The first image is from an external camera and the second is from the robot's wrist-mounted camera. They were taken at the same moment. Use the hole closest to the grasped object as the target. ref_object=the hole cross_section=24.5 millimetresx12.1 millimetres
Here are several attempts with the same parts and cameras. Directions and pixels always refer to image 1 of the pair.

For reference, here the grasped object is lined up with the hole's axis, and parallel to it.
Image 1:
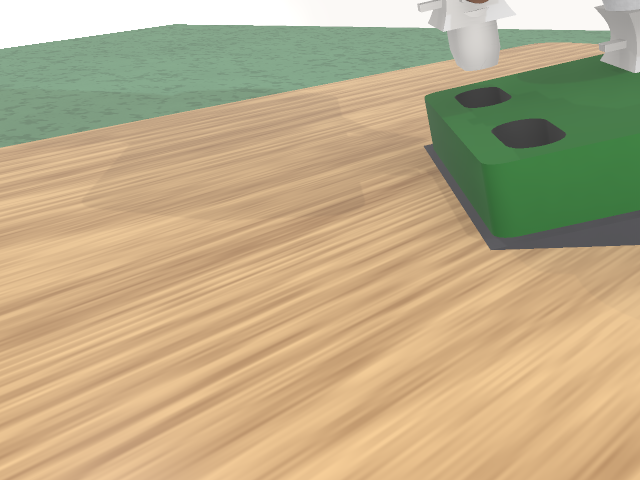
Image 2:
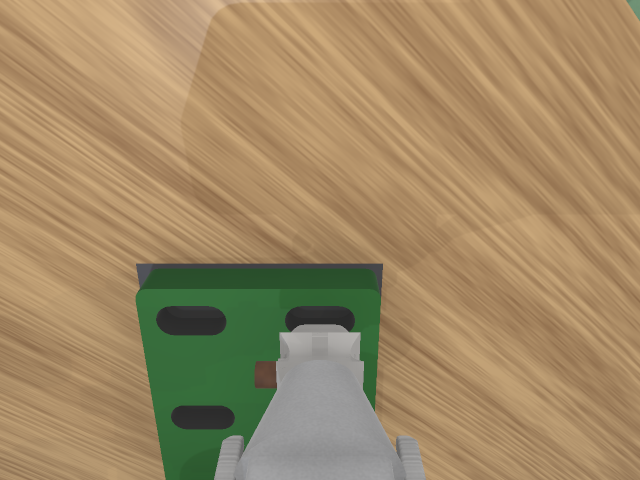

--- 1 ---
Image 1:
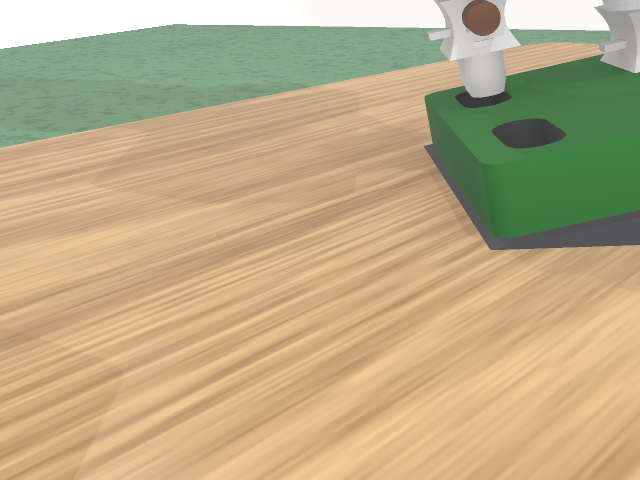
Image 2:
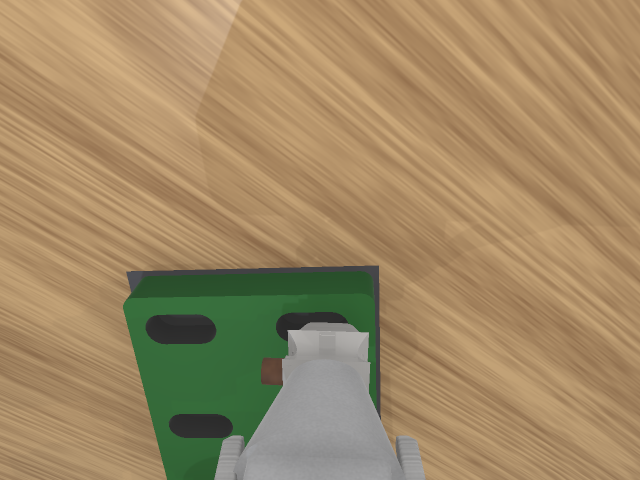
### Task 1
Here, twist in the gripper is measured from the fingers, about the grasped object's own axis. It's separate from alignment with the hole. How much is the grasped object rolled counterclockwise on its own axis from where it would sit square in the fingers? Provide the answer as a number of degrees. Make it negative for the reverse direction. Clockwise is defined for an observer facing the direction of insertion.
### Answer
0.0

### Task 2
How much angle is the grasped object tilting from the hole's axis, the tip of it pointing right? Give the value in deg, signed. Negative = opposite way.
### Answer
0.0
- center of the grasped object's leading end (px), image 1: [484, 89]
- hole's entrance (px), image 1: [482, 97]

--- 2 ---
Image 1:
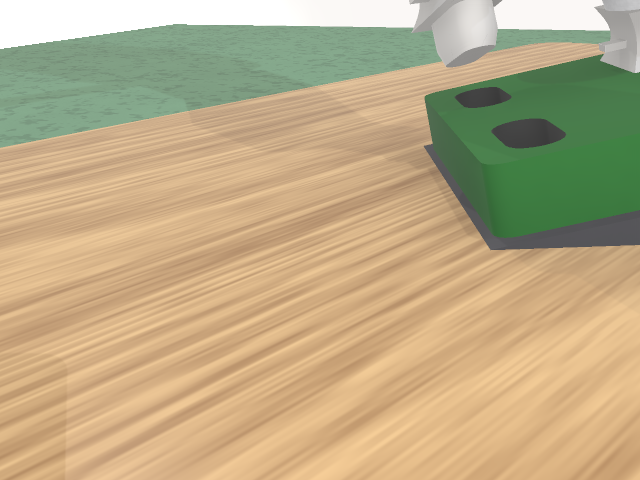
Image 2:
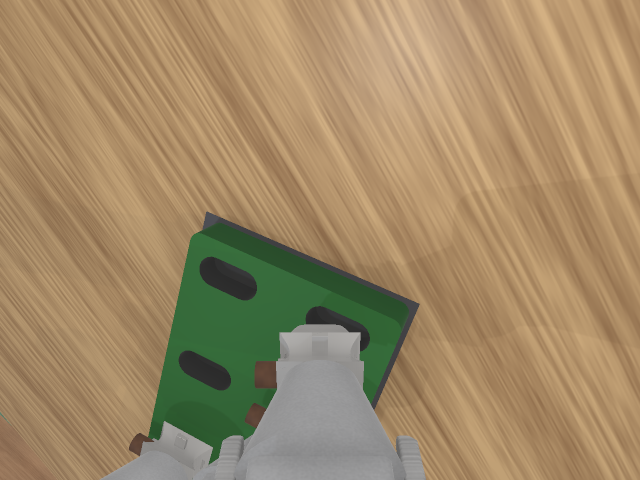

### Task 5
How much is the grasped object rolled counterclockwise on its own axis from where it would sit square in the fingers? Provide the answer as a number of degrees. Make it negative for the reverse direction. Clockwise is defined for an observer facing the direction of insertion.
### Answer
0.0

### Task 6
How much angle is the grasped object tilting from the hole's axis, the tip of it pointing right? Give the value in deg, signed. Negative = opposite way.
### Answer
2.8
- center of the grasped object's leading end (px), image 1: [469, 56]
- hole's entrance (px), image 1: [482, 97]

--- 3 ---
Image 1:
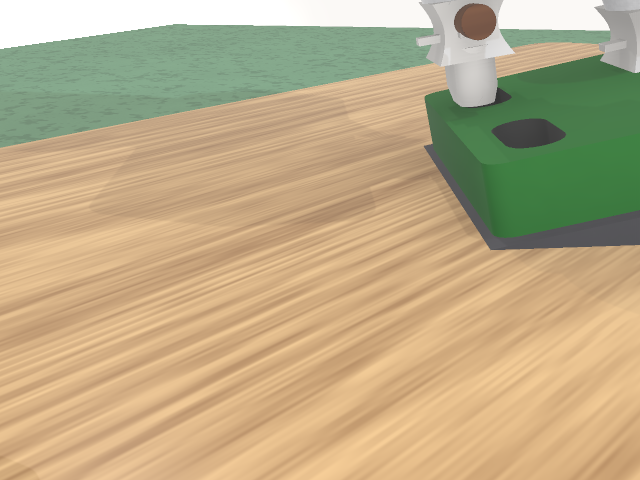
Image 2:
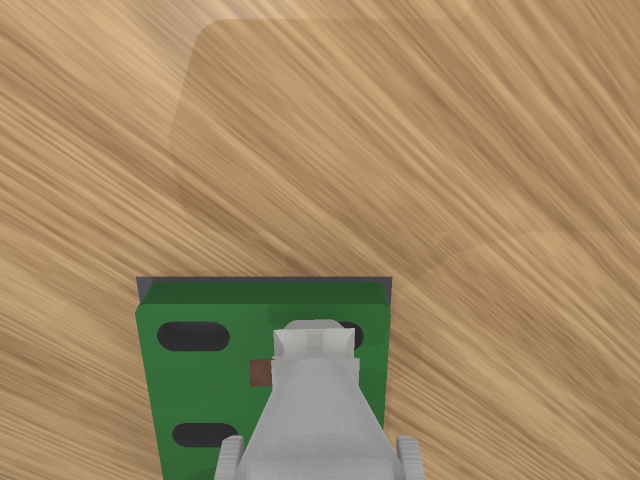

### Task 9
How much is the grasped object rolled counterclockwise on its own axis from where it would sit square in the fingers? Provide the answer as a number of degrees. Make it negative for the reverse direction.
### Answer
0.0

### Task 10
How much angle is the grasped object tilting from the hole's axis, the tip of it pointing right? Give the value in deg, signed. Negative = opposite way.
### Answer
-2.2
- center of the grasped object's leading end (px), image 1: [473, 100]
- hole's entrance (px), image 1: [482, 97]

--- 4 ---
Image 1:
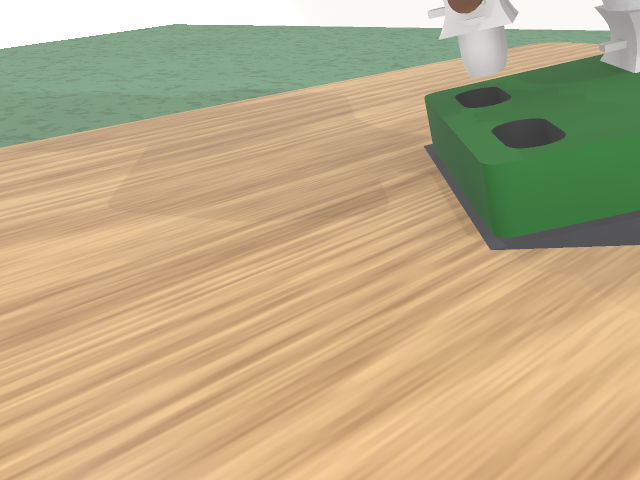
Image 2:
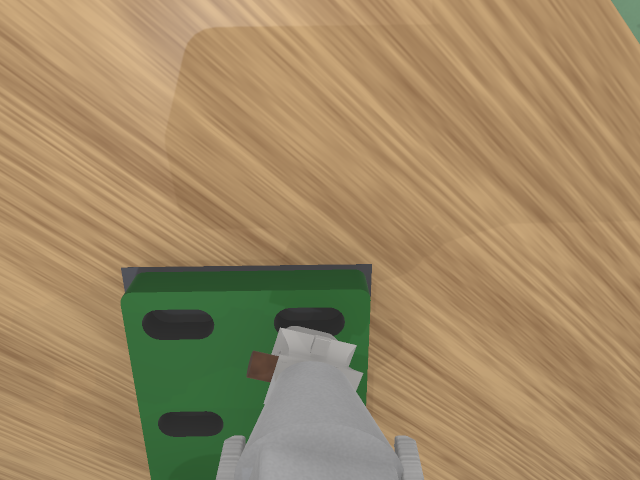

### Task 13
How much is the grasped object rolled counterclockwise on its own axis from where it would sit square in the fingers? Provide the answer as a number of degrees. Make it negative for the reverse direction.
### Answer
-17.3

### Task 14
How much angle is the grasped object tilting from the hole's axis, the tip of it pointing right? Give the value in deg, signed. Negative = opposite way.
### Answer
1.6
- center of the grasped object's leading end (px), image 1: [488, 69]
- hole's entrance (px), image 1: [482, 97]
